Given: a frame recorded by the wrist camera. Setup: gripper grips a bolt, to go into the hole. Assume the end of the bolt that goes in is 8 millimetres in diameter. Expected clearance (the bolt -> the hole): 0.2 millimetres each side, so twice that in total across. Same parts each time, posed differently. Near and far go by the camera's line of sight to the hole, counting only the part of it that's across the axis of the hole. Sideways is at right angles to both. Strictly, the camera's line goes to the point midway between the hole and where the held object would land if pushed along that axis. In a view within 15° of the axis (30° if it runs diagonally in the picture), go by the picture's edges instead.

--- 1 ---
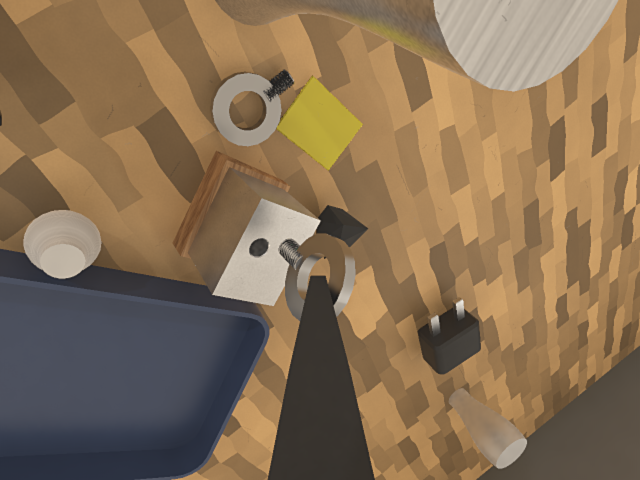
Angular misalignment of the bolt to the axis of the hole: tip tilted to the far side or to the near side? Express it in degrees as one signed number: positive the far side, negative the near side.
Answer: 3

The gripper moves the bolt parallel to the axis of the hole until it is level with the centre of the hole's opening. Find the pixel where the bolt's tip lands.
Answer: (274, 233)

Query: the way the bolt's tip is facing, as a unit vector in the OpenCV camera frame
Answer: [-0.49, -0.44, 0.76]

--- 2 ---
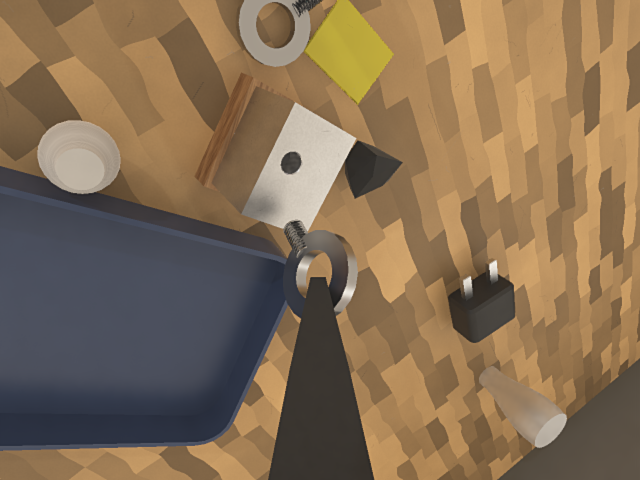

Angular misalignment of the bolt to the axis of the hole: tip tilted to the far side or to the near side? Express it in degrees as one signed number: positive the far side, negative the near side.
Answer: -10

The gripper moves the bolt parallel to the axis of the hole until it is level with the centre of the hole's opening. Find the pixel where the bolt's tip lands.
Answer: (282, 217)

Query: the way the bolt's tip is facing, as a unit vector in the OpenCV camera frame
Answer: [-0.39, -0.70, 0.59]

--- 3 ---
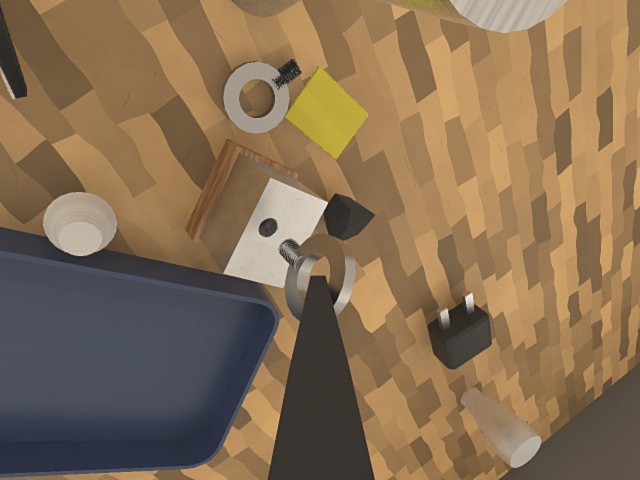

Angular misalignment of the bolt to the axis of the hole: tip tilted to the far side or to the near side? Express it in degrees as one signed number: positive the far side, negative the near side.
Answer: 0

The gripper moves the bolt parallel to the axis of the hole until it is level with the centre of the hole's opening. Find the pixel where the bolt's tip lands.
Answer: (268, 228)

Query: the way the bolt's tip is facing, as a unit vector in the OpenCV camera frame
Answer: [-0.49, -0.44, 0.76]

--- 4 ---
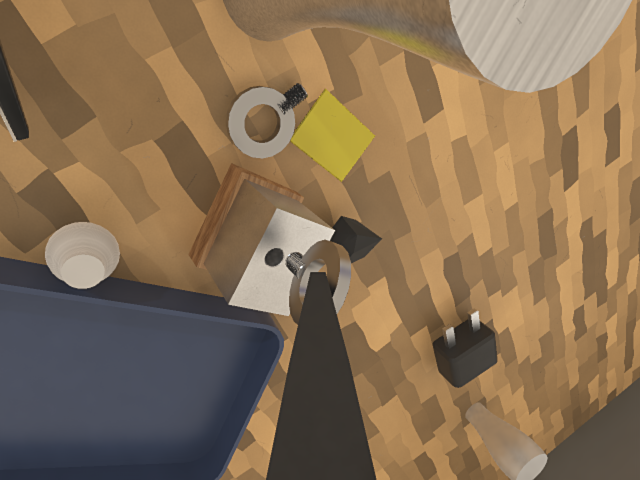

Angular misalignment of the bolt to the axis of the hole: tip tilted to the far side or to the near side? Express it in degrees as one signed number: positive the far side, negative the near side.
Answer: 12

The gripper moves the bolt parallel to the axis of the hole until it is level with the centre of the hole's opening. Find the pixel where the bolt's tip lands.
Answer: (284, 250)

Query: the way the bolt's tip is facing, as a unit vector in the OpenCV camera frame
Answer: [-0.39, -0.30, 0.87]

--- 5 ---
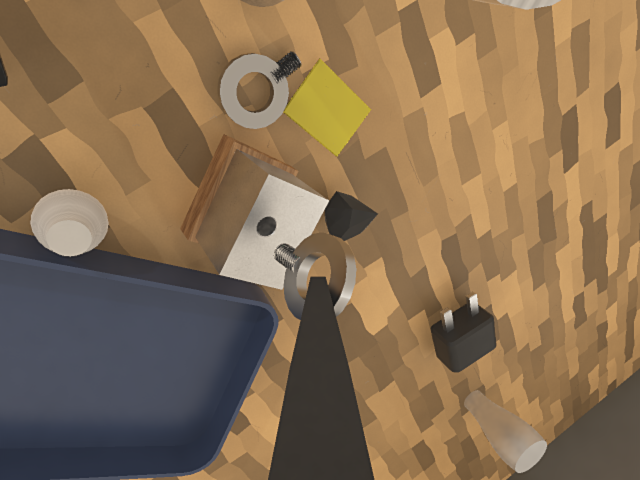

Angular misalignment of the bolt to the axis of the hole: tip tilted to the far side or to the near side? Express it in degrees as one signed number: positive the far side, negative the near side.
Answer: 0

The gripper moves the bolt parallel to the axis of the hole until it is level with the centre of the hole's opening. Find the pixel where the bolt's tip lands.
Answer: (269, 238)

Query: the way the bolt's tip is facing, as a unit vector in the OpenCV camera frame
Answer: [-0.57, -0.34, 0.75]

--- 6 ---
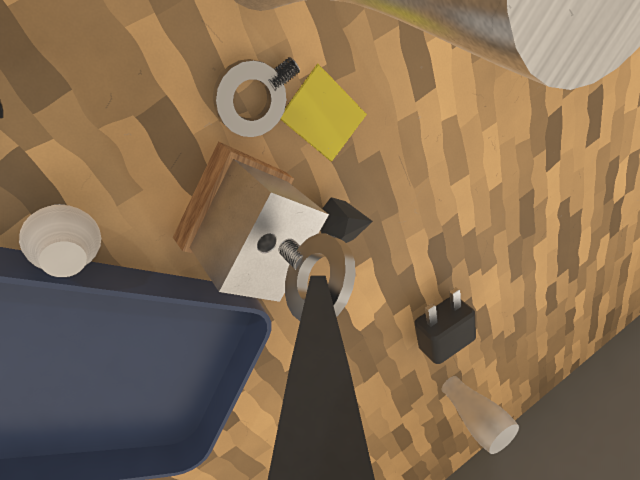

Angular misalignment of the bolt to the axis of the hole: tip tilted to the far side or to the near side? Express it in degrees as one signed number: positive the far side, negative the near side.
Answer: 5

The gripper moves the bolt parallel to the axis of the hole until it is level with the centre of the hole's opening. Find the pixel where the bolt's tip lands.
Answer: (278, 237)

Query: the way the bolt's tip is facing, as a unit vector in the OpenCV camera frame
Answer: [-0.49, -0.44, 0.76]

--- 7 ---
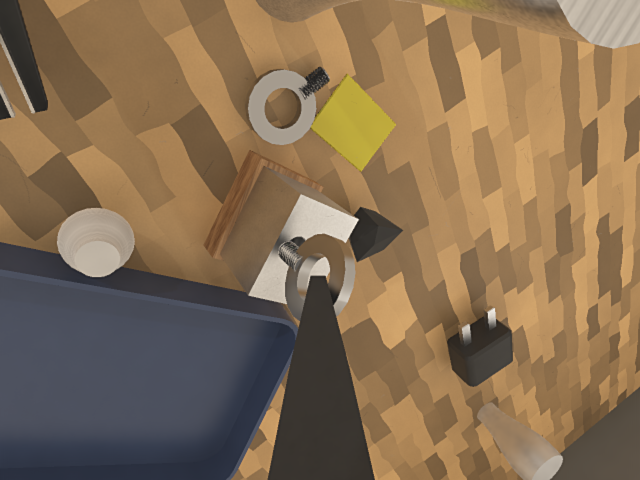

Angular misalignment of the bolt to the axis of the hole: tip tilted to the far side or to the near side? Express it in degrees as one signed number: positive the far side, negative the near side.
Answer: 1

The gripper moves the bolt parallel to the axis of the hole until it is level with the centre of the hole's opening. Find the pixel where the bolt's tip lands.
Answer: (286, 249)

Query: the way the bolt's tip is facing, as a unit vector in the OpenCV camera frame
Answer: [-0.50, -0.40, 0.77]

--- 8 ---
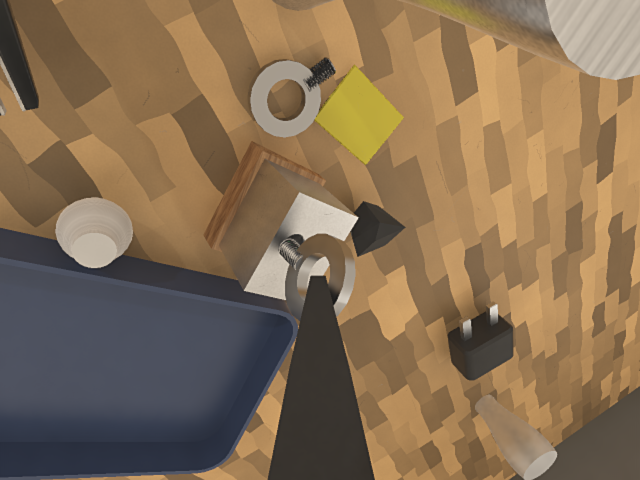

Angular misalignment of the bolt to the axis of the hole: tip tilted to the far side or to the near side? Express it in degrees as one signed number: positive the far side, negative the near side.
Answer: 2

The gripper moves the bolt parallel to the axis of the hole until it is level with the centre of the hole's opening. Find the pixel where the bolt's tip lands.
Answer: (287, 246)

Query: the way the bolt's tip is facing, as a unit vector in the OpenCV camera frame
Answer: [-0.49, -0.44, 0.76]
